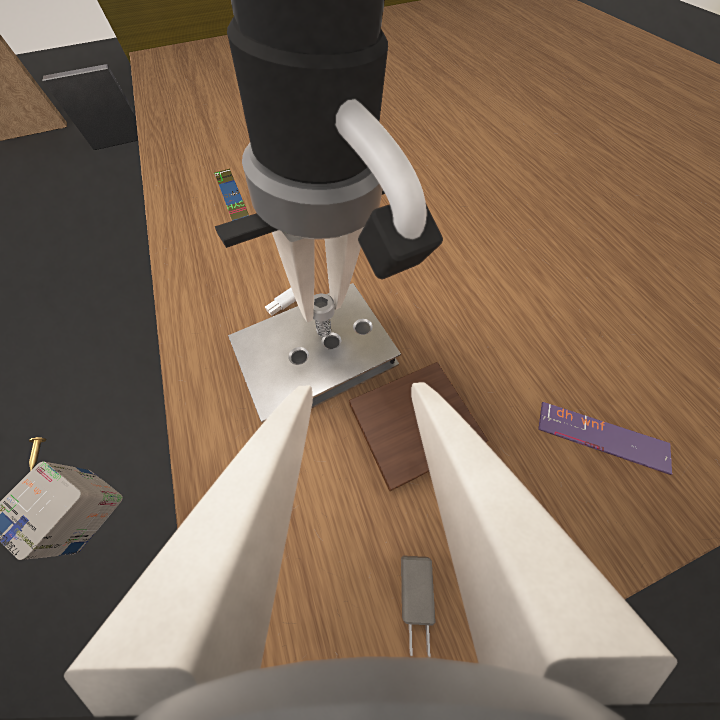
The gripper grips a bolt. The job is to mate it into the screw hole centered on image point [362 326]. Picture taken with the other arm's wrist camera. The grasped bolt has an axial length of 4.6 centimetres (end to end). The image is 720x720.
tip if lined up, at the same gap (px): [362, 325]
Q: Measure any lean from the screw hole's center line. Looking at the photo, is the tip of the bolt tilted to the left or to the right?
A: To the left.
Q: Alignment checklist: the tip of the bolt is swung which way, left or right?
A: left
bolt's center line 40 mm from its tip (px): [321, 306]
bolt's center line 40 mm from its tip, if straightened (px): [318, 308]
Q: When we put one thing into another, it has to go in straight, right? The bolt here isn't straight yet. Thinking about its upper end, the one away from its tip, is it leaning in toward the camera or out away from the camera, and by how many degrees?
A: Out away from the camera, 3 degrees.
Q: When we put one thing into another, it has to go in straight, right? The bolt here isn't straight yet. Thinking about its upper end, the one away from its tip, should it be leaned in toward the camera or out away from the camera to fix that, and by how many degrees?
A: In toward the camera, 3 degrees.
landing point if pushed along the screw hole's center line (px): [324, 332]
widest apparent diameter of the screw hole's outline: 16 px
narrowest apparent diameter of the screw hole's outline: 13 px
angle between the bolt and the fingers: 3°
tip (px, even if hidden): [324, 331]
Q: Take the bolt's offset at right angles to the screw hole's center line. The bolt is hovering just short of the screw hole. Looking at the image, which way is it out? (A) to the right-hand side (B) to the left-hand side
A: B
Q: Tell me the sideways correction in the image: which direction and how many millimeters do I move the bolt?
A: Right, 41.7 mm
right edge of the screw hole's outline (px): [370, 325]
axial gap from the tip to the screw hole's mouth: 2.0 mm
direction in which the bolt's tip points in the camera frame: [-0.03, 0.51, 0.86]
